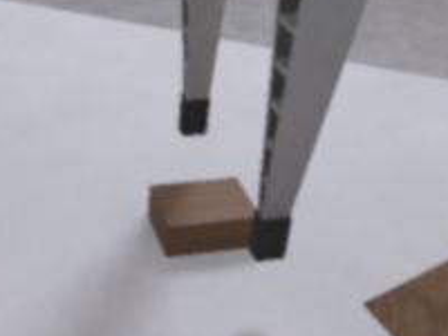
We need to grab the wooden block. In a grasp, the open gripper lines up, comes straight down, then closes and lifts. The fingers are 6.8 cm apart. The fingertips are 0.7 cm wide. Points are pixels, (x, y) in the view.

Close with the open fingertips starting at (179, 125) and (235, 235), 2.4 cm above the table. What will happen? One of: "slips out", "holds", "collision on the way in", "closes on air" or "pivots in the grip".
closes on air
